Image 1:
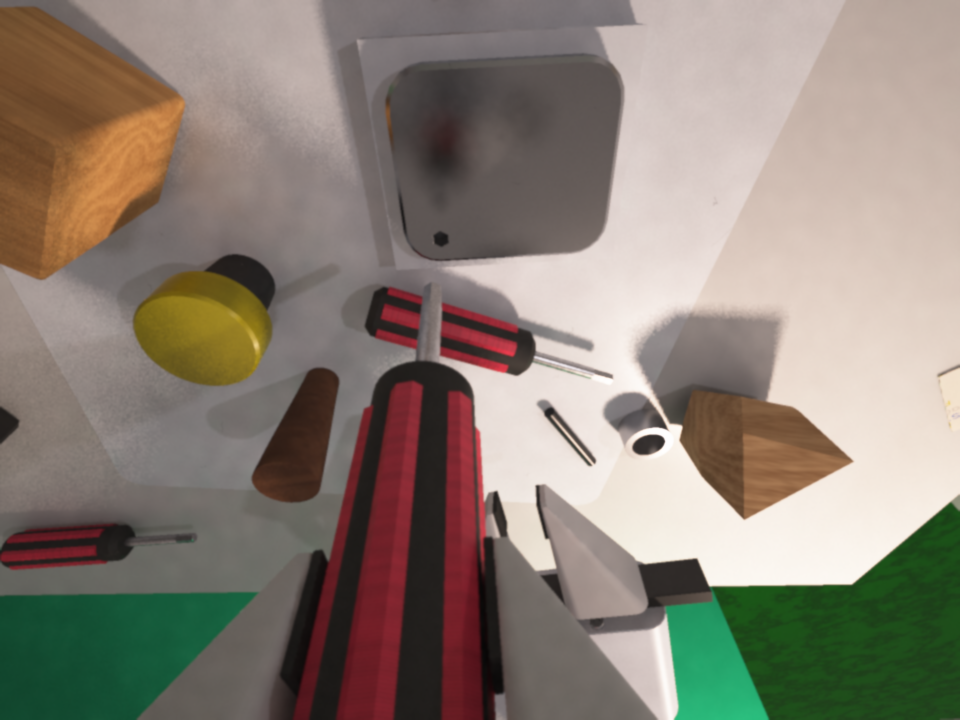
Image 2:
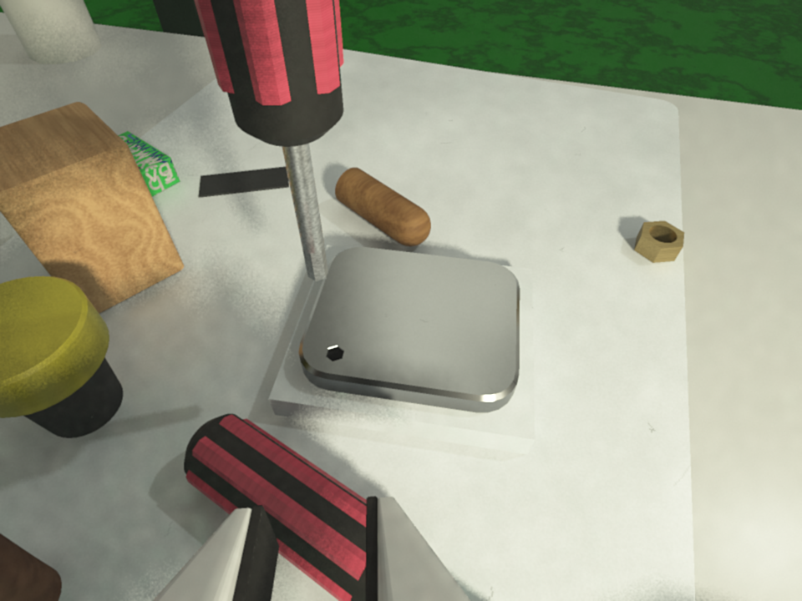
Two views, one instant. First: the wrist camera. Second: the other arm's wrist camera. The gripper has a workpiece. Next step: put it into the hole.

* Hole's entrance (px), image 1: (440, 239)
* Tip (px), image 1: (433, 289)
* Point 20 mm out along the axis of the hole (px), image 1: (438, 267)
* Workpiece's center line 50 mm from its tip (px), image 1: (422, 422)
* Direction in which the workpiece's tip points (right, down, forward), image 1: [-0.04, -0.62, 0.78]
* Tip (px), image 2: (318, 274)
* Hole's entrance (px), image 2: (335, 353)
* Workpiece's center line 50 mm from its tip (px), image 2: (283, 78)
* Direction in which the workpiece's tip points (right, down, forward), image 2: [0.00, 0.65, 0.76]
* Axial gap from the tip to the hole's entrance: 34 mm
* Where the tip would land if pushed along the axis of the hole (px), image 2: (331, 351)
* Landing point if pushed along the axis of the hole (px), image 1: (437, 238)

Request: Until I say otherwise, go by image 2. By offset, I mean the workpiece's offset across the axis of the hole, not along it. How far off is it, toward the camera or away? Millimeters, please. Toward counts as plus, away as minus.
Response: -1 mm

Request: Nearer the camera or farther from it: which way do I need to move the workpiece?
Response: Nearer the camera.

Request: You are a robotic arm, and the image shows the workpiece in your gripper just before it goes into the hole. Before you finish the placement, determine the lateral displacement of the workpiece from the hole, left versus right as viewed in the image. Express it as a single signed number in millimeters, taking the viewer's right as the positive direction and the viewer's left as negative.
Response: -1 mm
